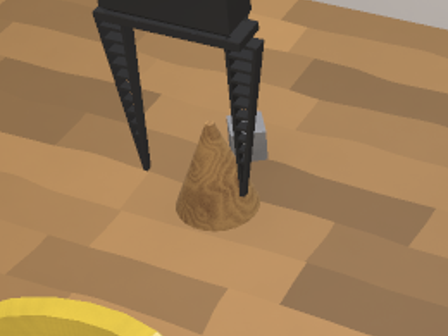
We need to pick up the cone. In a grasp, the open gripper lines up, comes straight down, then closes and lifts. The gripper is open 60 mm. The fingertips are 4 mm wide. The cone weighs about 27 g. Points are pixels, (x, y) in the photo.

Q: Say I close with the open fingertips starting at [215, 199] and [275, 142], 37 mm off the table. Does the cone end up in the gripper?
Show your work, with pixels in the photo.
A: Way in: clear.
Between the pads: nothing. They close 12 mm to the side of it.
Answer: No
